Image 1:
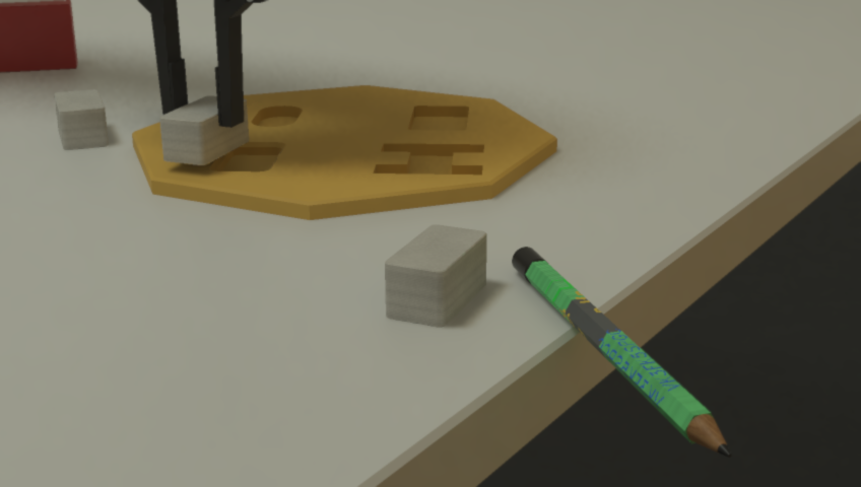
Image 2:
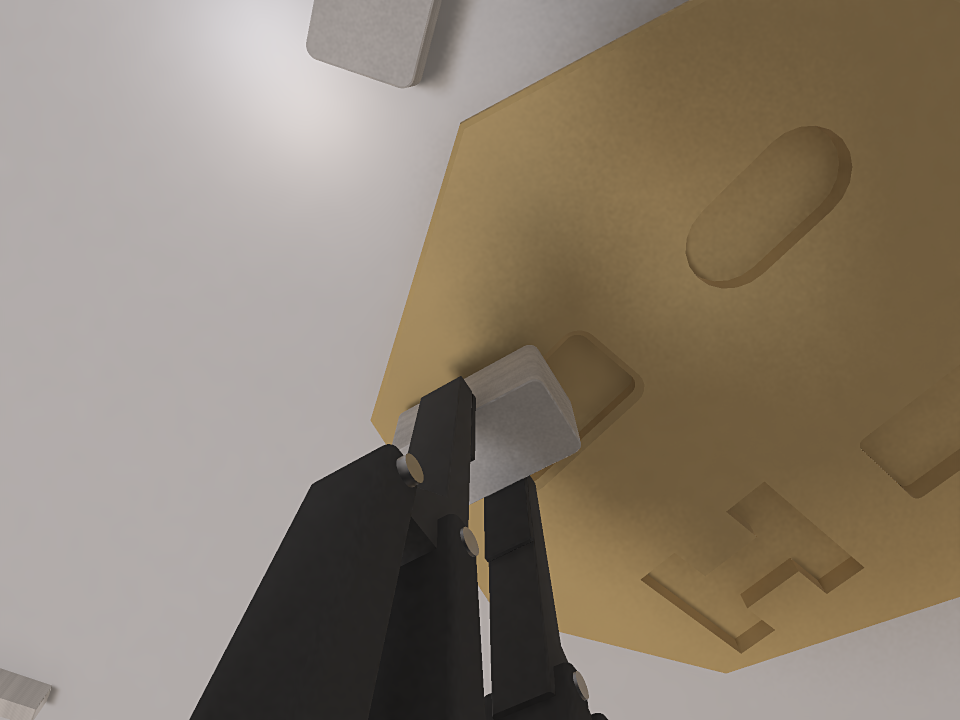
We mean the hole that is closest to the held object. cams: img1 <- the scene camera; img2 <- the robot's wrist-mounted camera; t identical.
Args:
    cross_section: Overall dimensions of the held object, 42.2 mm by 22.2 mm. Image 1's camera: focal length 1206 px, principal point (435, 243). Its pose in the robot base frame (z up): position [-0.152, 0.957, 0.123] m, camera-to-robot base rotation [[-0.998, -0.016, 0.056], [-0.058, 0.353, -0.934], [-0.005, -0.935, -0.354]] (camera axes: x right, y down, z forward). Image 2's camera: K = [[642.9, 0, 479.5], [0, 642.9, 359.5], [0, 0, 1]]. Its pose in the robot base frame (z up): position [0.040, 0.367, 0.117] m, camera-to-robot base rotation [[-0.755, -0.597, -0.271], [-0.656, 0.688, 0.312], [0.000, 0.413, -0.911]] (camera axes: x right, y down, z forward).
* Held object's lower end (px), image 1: (207, 150)
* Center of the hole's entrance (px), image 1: (248, 156)
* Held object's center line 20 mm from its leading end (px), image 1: (204, 108)
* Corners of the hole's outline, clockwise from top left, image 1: (233, 142), (283, 143), (265, 170), (212, 169)
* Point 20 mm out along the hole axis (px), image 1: (246, 114)
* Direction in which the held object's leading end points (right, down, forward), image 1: [0.01, 0.93, 0.36]
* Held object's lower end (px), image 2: (484, 411)
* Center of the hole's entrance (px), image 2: (552, 416)
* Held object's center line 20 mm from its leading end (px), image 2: (483, 452)
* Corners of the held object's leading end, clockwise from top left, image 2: (394, 416), (533, 340), (574, 407), (440, 475)
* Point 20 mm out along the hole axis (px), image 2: (561, 455)
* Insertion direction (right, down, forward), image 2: [0.00, -0.41, 0.91]
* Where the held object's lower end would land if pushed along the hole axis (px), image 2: (484, 402)
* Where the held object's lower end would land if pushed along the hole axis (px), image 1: (208, 161)
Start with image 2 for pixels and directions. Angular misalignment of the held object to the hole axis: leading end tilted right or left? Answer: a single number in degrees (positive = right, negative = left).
0.6
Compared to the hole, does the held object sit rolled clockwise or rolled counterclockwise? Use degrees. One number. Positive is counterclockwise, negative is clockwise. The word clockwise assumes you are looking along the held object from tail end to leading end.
-17.7
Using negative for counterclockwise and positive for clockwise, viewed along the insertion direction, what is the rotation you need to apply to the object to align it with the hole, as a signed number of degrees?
-17.7°
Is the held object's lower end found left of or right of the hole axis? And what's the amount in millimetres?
Left, 18.2 mm
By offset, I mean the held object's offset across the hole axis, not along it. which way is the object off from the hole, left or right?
left
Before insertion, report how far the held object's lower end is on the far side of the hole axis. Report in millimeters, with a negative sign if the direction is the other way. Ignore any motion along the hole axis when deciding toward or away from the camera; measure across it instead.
-6.5
